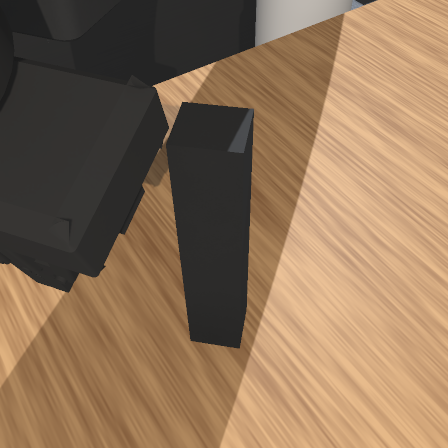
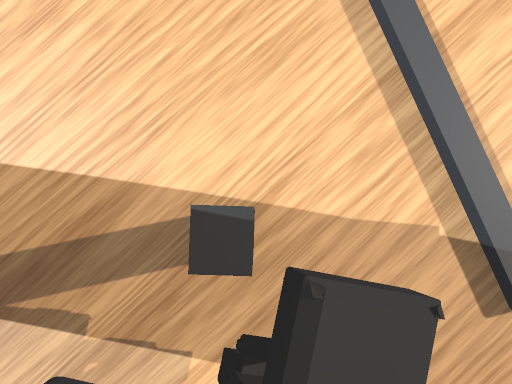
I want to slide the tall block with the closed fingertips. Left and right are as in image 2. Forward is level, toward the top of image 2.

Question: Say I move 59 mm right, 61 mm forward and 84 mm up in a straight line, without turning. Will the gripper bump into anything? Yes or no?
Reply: No
